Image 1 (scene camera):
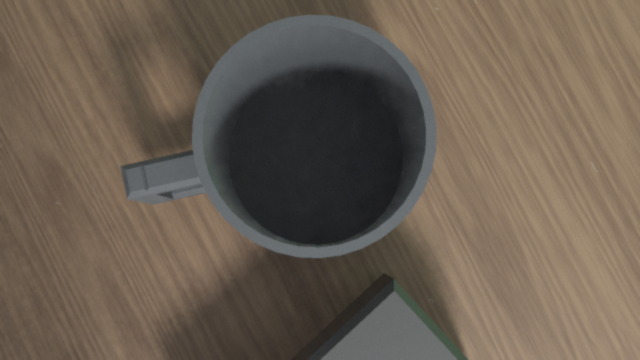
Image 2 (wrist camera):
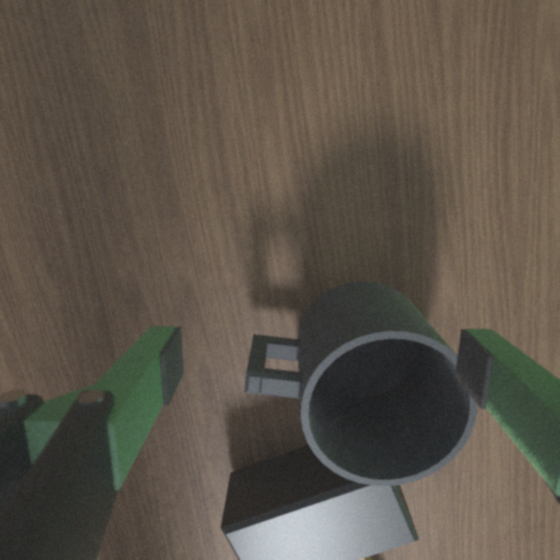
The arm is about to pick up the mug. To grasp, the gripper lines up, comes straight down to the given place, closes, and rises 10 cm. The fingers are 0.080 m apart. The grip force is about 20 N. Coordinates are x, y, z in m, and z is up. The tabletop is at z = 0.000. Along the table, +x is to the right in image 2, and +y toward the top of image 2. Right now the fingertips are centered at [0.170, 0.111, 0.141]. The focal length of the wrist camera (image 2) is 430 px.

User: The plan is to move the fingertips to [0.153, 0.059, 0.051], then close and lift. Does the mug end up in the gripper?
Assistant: Yes
